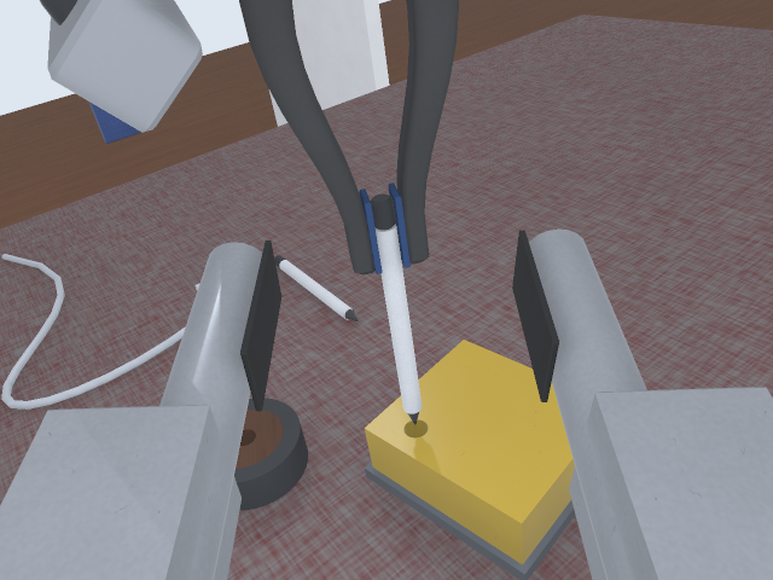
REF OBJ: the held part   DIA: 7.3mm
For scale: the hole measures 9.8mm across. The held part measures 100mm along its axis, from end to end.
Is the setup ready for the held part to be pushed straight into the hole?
Yes. It's lined up and straight, so guide it straight in.
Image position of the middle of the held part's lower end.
[415, 424]
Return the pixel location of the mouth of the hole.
[415, 428]
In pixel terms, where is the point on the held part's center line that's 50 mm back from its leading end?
[400, 325]
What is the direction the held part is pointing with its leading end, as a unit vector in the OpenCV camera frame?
[0.14, 0.82, 0.56]
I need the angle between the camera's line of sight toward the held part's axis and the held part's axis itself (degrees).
44°
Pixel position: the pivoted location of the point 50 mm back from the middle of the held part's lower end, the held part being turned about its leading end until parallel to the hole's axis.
[400, 325]
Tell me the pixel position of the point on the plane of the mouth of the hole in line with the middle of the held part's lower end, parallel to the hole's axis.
[415, 428]
